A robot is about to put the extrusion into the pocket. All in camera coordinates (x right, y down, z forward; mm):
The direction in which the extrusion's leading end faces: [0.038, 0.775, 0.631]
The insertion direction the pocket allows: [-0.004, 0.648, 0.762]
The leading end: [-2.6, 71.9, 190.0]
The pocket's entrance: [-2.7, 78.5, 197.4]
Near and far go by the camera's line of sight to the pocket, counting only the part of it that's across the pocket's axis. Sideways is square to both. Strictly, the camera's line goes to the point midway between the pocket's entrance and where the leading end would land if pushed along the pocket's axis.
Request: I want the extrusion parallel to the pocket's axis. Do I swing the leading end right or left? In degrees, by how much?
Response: left, 2.1°
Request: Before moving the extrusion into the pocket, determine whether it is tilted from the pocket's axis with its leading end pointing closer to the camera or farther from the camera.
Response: closer
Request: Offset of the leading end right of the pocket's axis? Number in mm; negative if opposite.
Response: +0.1
